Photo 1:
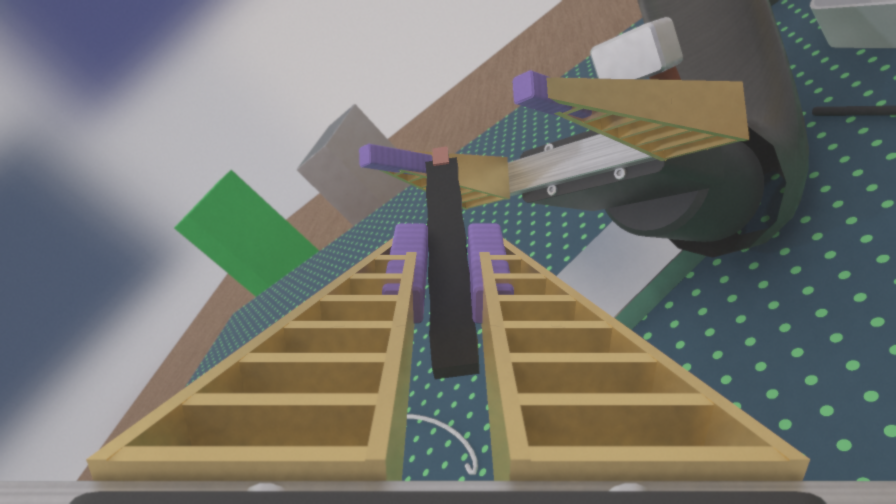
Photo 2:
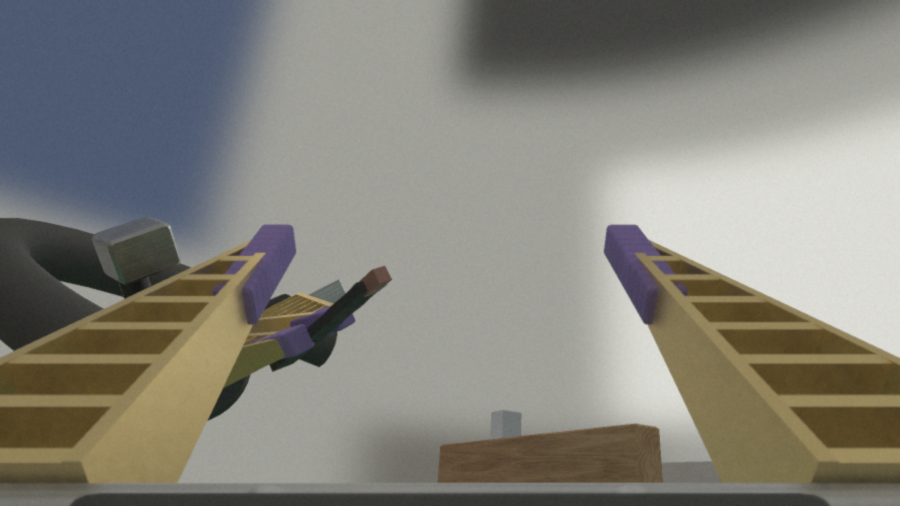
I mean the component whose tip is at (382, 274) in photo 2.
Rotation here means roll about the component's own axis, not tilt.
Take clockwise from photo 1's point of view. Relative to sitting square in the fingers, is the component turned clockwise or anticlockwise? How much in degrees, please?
Anticlockwise, 8°
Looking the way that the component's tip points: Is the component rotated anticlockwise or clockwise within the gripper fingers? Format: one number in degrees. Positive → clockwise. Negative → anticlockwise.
-8
